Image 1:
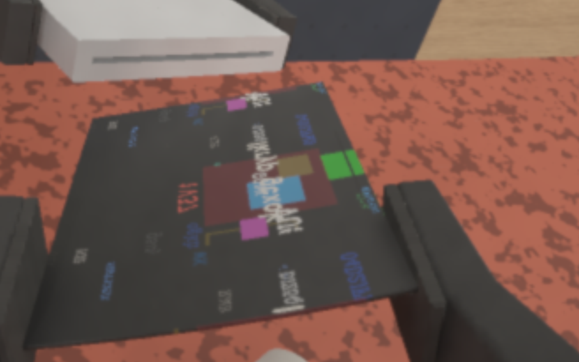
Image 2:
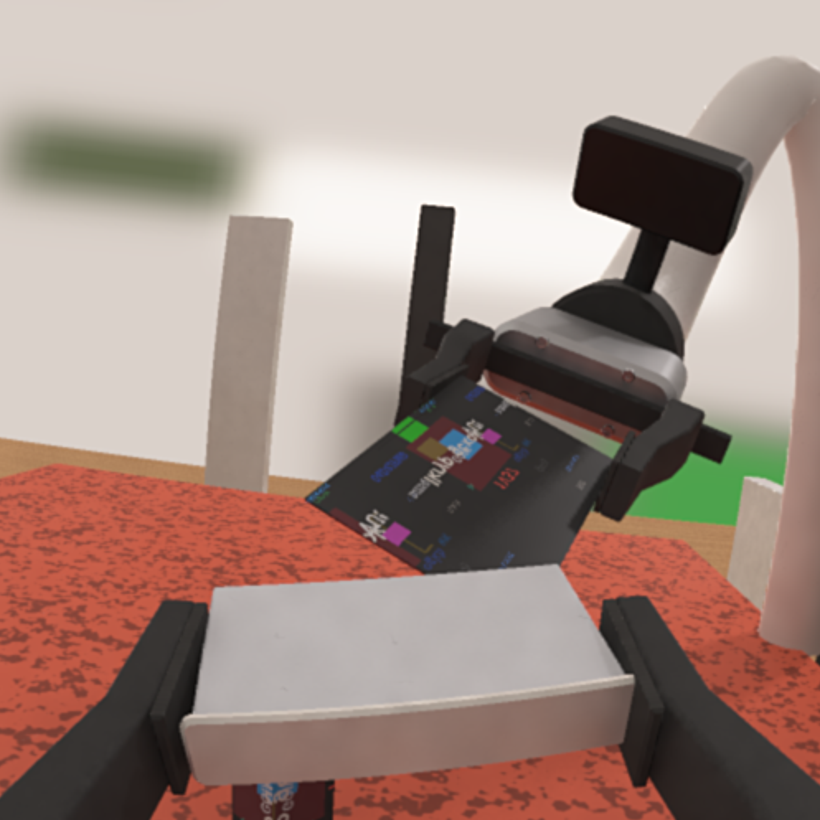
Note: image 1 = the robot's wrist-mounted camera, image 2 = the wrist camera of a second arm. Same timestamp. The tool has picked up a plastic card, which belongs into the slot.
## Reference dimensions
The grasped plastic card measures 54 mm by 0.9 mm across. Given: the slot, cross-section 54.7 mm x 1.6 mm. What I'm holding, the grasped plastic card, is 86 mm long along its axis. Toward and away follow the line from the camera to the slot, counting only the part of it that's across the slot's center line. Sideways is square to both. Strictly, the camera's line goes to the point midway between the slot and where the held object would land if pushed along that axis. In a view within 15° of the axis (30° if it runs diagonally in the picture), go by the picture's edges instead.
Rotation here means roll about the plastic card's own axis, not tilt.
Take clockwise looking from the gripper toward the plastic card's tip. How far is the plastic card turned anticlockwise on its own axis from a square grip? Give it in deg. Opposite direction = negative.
+8

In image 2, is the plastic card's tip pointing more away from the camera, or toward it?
Toward
